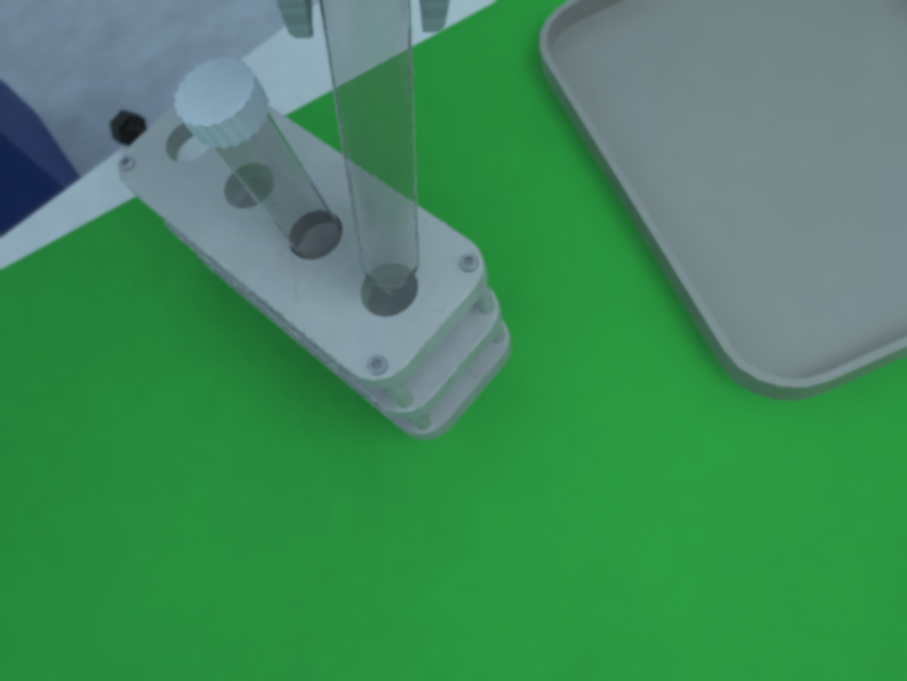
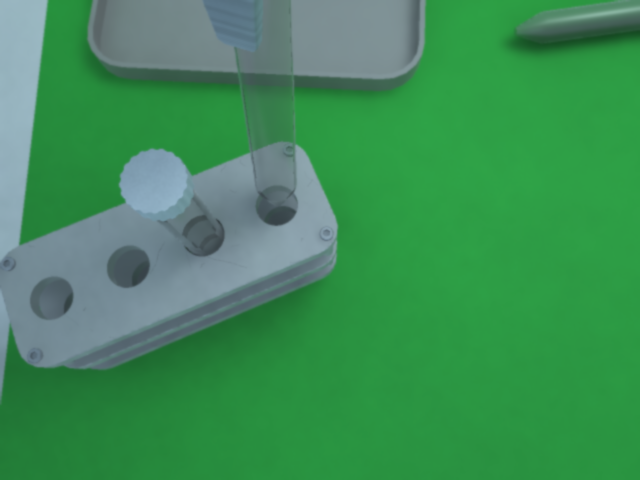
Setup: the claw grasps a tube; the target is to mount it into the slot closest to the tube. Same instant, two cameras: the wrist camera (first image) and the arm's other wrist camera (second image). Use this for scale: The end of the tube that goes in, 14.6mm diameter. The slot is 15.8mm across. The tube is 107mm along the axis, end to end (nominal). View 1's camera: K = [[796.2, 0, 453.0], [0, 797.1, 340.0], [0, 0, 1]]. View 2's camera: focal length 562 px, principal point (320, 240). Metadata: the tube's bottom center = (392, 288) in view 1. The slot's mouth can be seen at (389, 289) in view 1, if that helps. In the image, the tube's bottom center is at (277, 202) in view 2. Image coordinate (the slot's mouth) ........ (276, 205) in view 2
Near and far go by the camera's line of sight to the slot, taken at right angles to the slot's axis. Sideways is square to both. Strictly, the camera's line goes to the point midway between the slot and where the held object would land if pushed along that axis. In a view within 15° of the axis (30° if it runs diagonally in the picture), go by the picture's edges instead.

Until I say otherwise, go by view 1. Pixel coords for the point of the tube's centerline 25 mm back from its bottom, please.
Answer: (387, 233)

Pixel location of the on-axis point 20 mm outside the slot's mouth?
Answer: (366, 252)

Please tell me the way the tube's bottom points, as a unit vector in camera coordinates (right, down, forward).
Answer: [-0.02, 0.45, 0.89]

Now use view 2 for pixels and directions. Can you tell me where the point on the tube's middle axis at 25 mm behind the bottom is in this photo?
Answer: (274, 163)

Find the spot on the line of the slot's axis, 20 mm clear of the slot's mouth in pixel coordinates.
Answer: (271, 187)

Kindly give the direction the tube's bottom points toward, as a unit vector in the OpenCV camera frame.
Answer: [-0.02, 0.45, 0.89]

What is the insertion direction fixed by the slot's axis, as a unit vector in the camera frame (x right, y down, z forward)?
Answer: [0.02, 0.24, 0.97]

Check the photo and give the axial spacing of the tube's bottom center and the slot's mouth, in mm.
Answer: 1 mm

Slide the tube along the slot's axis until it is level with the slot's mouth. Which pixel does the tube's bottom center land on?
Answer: (277, 202)

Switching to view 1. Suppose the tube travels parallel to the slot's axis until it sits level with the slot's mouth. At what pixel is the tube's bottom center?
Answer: (392, 289)

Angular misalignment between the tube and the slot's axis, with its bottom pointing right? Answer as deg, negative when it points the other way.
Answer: -13

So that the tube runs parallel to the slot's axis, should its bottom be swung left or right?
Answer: Right
